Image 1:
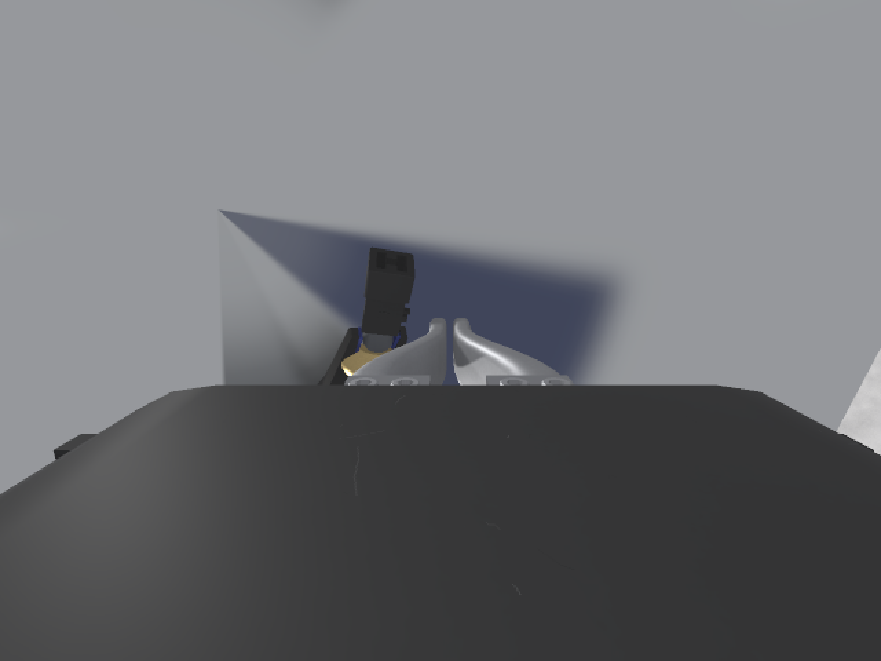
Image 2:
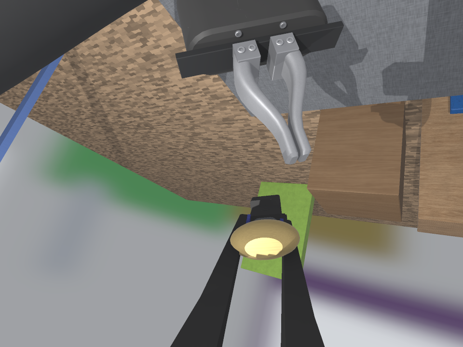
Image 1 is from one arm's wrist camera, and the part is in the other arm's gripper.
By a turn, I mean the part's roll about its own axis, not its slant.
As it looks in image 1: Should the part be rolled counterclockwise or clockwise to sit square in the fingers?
counterclockwise
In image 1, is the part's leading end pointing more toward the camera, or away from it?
toward
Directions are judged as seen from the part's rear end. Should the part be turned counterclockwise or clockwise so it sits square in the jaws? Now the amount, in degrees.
13° clockwise
